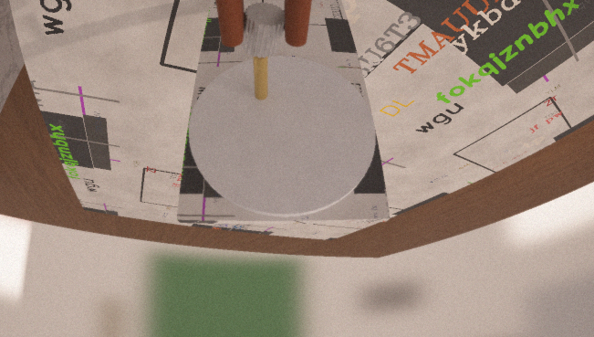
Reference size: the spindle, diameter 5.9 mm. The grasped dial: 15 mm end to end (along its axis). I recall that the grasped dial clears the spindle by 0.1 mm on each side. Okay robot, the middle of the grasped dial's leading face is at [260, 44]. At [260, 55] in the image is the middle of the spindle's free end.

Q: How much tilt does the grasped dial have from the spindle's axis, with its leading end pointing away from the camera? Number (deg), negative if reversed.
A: -0.1

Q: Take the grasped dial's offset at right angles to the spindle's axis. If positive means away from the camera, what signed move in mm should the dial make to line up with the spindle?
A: +3.8 mm

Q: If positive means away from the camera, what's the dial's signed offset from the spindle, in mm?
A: -3.8 mm
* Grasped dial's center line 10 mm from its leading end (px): [264, 23]
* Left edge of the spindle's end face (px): [254, 55]
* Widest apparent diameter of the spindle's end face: 12 px
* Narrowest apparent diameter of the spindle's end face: 8 px
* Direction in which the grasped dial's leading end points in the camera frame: [-0.15, 0.40, 0.91]
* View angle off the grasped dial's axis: 49.2 degrees
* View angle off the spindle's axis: 46.5 degrees
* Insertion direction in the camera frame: [0.01, 0.40, 0.92]
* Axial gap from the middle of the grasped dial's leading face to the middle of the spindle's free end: 9.1 mm
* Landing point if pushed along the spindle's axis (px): [260, 61]
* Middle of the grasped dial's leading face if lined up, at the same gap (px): [260, 38]
